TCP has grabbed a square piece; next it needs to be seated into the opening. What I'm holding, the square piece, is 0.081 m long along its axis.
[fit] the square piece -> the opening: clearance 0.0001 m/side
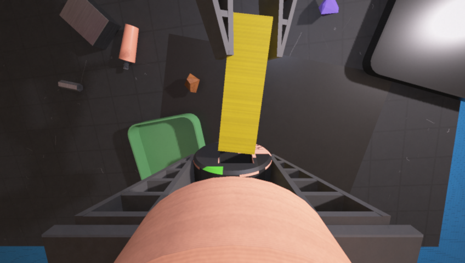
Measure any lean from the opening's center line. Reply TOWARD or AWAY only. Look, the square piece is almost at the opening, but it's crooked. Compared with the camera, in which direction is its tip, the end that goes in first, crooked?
TOWARD
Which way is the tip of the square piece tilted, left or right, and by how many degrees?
Left, 5.9 degrees
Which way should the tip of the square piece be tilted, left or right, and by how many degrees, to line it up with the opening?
Right, 5.9 degrees
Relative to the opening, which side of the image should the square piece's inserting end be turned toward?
Right
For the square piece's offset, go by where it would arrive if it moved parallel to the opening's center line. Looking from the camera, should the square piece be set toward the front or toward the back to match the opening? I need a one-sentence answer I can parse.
It should be set toward the back.
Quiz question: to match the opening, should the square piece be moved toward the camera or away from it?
Away from it
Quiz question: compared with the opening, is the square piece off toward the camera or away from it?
Toward it
